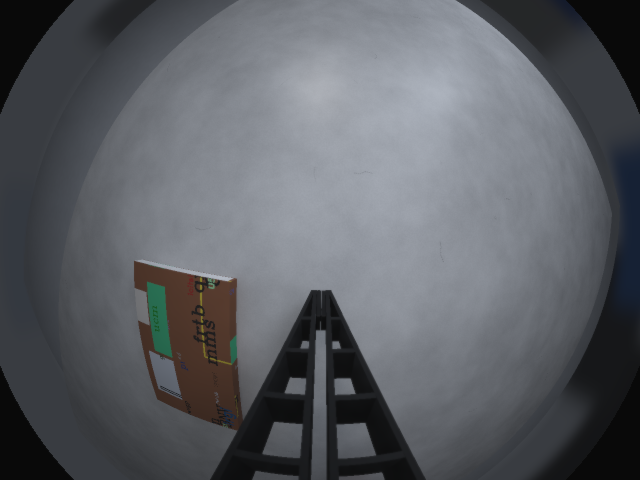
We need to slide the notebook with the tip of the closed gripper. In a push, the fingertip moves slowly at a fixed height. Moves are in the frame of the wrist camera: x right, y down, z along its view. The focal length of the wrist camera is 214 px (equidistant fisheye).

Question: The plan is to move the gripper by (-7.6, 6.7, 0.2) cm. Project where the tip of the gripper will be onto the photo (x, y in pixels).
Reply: (218, 374)

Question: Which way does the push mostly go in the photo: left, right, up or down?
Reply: left

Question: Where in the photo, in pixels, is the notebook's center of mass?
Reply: (184, 354)

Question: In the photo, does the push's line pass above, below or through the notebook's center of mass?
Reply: Below it

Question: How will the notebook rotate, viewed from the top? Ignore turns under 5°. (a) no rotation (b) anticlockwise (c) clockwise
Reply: c
